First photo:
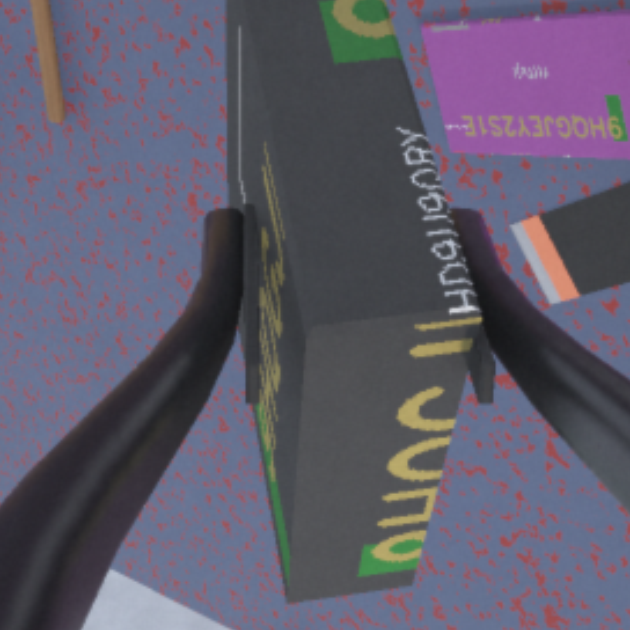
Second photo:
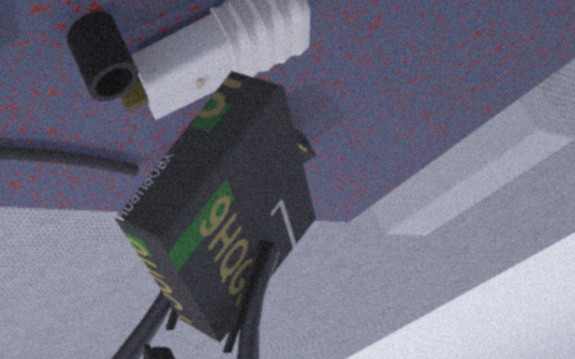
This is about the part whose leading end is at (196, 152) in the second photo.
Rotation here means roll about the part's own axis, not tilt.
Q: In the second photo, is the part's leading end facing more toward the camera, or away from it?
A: toward

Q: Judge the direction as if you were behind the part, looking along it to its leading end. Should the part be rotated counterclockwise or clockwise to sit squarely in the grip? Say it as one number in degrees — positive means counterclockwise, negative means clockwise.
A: -9
